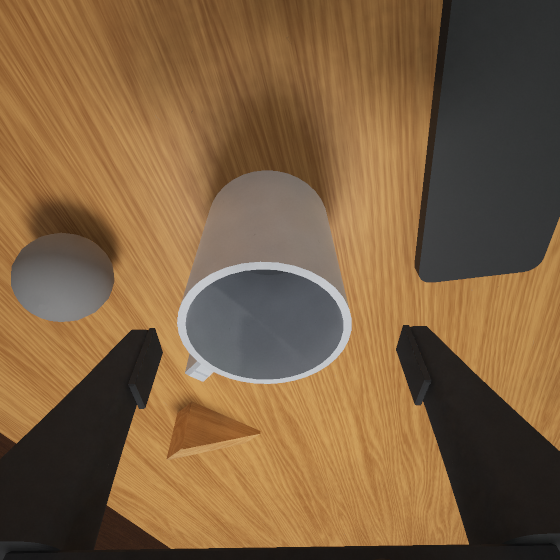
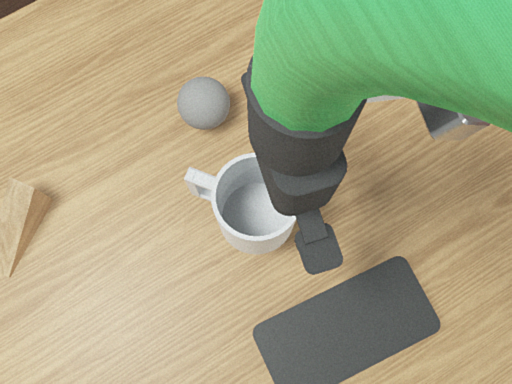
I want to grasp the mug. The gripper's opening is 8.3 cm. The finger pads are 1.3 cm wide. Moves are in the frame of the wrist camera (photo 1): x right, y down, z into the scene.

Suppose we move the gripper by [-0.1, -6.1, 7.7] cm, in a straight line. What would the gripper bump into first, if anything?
The mug

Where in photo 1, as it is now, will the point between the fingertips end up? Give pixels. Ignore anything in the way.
[277, 207]

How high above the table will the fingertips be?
1.4 cm

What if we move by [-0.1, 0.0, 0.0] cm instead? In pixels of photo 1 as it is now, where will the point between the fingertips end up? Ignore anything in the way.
[277, 338]

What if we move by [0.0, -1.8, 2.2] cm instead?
[279, 285]

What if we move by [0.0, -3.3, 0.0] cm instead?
[279, 243]

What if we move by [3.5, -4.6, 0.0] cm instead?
[381, 205]
